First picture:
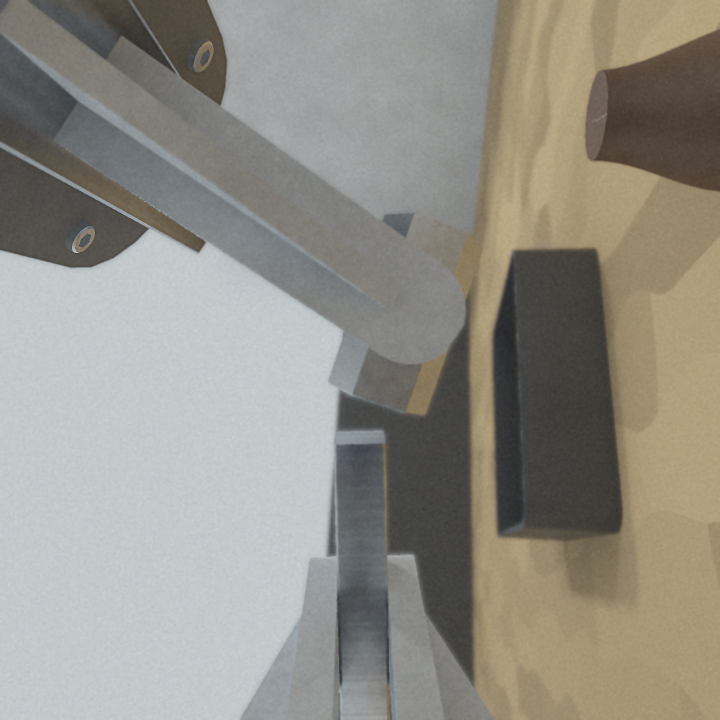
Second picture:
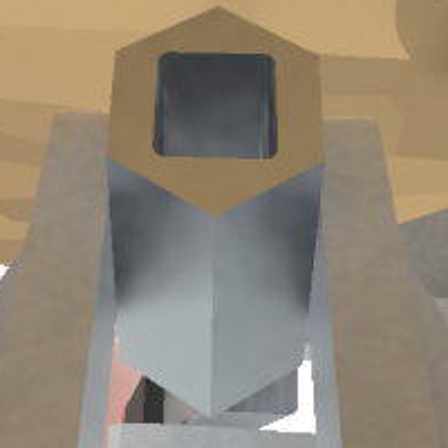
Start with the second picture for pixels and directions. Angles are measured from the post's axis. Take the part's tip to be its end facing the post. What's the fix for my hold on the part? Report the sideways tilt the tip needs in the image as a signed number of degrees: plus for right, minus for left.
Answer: -4°
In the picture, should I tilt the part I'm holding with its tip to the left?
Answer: Yes
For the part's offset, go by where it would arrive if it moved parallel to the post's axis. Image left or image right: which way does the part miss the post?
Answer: Image left
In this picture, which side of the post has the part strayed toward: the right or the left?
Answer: It has strayed toward the left.
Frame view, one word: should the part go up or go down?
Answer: down
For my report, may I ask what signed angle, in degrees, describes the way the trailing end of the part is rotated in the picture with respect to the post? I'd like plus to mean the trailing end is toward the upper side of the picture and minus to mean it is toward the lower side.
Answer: +20°
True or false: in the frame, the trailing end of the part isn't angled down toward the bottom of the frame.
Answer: True
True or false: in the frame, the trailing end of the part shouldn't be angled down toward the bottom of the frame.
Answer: False
